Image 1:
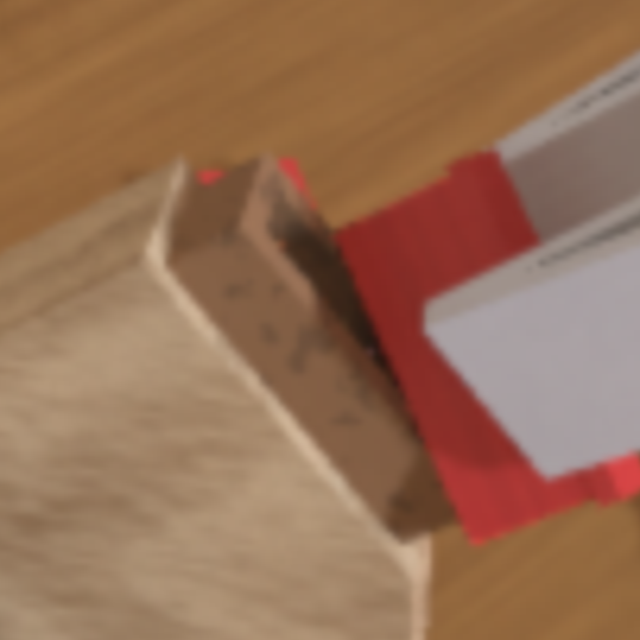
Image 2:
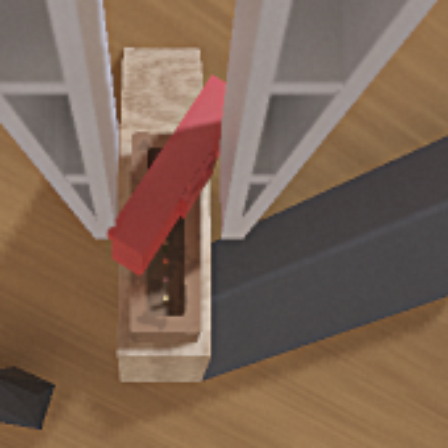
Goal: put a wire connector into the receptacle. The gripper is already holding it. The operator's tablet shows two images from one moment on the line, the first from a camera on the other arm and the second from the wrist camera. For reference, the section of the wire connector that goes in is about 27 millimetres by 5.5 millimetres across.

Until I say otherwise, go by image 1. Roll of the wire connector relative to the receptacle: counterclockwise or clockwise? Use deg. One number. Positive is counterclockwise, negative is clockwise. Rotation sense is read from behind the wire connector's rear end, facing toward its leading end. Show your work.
Across its leading end, its midline runs from [345, 227] to [483, 540]
Matched to the receptacle, that would run from [314, 262] to [510, 497]
So it's rolled about 32° clockwise
Final answer: -32
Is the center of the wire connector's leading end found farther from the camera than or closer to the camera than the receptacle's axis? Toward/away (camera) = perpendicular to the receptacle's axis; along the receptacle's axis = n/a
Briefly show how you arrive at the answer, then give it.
Image 1: leading end at [413, 381], receptacle at [372, 331]
Image 2: leading end at [171, 197], receptacle at [166, 230]
Let g be the gap along the axis, d the offset away from image 1's camera, and s the offset downward in image 1
s ≈ 5.0 mm
In image 1 it looks 1.2 mm out along the axis: 0.89 g + 0.46 d - 0.01 s = 1.2
In image 2 it looks 0.4 mm across the axis (right is positive): -0.91 d + 0.42 s = 0.4
Solving: g = 0.4 mm, d = 1.9 mm
Final answer: farther
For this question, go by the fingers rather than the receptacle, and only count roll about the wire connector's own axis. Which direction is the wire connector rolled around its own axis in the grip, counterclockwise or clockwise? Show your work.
Across its leading end, its midline runs from [345, 227] to [483, 540]
Square in the fingers, that would run from [314, 262] to [510, 497]
So it's rolled about 32° clockwise
Final answer: clockwise
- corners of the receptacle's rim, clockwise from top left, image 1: [278, 188], [475, 426], [466, 473], [265, 230]
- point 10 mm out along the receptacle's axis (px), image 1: [474, 283]
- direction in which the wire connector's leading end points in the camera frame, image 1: [-0.73, 0.46, 0.51]
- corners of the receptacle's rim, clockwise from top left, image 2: [147, 147], [184, 147], [185, 316], [146, 316]
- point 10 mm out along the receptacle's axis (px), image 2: [167, 208]
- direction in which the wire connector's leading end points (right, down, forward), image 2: [-0.07, 0.19, 0.98]
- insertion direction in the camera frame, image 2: [-0.03, 0.19, 0.98]
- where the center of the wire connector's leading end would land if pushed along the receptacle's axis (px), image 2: [171, 198]
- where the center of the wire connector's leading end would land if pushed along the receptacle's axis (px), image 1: [409, 383]
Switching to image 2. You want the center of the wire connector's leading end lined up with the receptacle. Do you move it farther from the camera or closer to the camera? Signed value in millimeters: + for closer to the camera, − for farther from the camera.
5.3
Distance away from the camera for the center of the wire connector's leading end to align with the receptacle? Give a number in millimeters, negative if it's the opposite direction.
-5.3
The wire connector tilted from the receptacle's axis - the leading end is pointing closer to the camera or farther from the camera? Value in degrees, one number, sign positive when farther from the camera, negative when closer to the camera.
0
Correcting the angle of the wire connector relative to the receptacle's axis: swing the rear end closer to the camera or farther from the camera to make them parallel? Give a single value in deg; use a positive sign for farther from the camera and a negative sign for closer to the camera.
0
